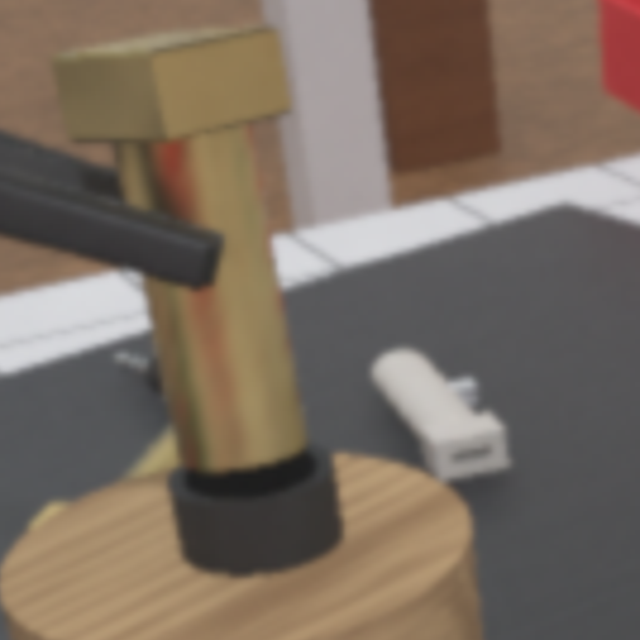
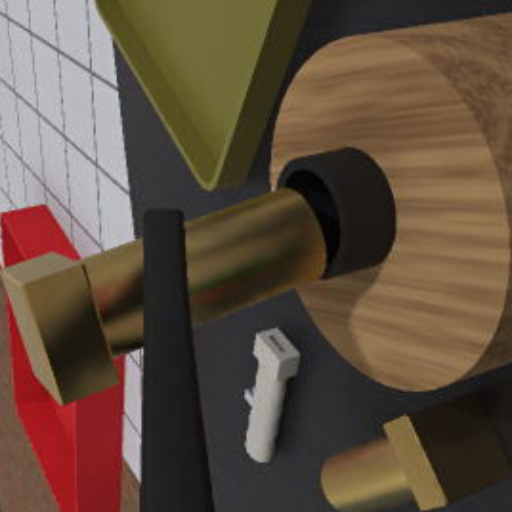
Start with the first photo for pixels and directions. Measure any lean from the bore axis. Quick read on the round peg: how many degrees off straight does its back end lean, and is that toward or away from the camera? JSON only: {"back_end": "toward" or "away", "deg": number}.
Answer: {"back_end": "away", "deg": 7}
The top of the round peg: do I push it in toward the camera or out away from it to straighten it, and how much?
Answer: In toward the camera, 7 degrees
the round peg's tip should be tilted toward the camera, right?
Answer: no
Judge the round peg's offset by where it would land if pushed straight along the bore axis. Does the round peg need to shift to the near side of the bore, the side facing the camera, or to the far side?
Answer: near
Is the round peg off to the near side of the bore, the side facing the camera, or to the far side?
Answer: far
